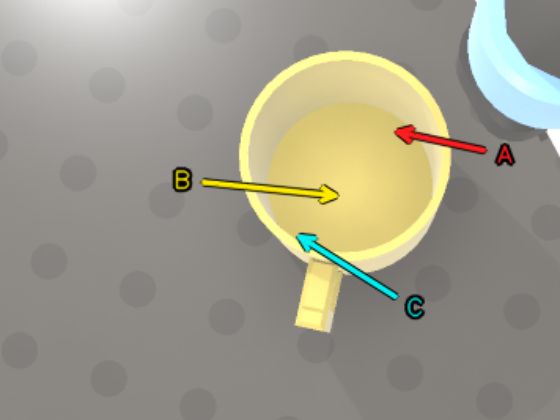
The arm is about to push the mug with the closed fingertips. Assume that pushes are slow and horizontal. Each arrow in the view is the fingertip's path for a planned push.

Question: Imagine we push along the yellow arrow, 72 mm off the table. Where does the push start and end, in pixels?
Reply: From (203, 182) to (334, 195)

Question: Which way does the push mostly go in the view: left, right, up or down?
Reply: right

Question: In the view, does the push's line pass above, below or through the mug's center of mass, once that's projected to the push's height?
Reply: Below it

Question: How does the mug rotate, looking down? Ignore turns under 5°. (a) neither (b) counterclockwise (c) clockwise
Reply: b
